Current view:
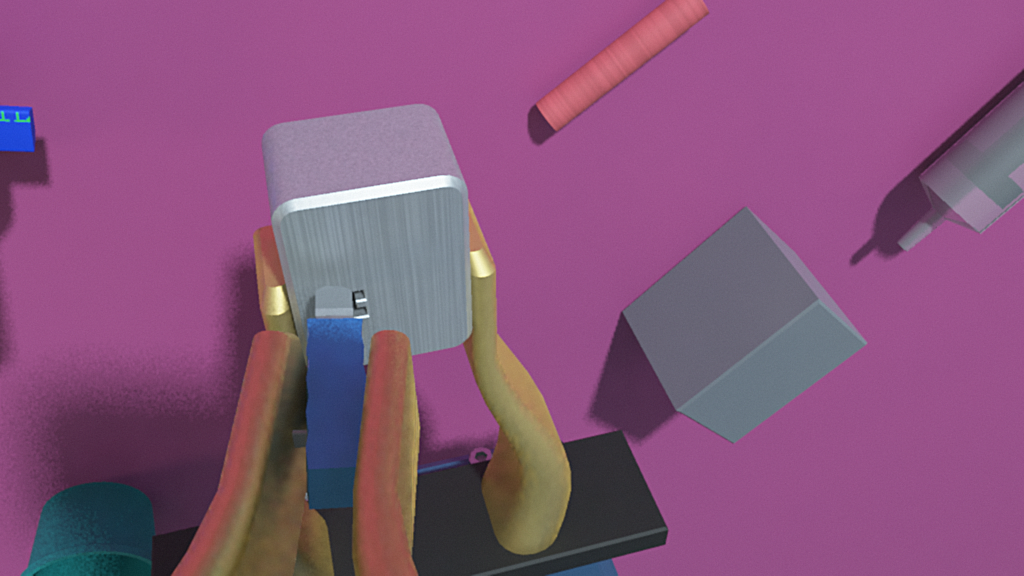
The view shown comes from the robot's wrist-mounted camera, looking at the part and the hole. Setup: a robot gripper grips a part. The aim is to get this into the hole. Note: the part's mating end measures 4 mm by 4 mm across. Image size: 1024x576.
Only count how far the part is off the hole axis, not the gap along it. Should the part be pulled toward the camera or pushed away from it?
pushed
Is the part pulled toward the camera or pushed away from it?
pulled
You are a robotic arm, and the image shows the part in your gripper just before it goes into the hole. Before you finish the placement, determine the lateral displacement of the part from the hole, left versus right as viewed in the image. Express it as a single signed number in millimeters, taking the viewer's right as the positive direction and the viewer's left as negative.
-1 mm
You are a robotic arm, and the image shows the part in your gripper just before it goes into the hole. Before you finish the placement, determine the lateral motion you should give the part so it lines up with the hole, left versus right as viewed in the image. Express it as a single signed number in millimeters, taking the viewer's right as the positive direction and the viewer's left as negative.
+1 mm
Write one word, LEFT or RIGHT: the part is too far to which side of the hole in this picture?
LEFT
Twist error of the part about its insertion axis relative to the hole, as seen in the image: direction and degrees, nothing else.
clockwise 8°
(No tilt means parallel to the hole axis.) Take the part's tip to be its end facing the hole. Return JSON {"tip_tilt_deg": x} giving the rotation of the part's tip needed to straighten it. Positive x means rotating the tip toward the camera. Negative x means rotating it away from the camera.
{"tip_tilt_deg": 6}
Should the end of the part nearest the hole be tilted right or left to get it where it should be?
left
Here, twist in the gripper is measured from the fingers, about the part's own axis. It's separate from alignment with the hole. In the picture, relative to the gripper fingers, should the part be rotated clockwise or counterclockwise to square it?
It should be rotated counterclockwise.
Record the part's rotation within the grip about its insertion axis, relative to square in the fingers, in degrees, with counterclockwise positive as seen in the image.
-7°
